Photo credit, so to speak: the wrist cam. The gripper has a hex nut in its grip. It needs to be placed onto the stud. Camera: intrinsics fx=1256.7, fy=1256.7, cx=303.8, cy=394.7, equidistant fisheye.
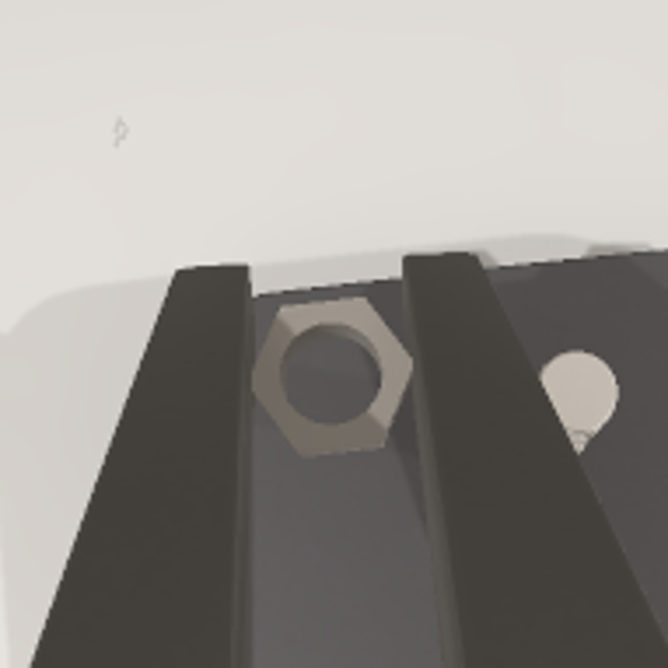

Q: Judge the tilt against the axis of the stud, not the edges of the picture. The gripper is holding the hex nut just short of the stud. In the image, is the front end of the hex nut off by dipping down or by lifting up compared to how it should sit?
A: up
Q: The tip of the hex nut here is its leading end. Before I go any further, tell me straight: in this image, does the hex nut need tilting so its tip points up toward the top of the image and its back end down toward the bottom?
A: No
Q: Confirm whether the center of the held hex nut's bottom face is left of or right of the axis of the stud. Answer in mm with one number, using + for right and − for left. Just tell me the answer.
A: -17
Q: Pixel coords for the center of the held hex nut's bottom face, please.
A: (333, 384)
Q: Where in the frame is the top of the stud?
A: (577, 390)
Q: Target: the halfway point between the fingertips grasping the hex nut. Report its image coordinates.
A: (327, 287)
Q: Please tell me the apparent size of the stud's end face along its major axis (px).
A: 82
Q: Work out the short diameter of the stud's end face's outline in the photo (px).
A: 78
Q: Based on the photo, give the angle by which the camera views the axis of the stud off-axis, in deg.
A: 17
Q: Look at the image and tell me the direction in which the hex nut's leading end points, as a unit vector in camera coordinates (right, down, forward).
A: [0.06, 0.13, 0.99]
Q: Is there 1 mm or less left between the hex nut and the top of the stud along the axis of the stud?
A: yes
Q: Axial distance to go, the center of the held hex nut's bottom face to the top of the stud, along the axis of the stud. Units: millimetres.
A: 1 mm
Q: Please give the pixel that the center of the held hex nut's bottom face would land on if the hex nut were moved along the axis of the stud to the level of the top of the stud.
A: (333, 386)
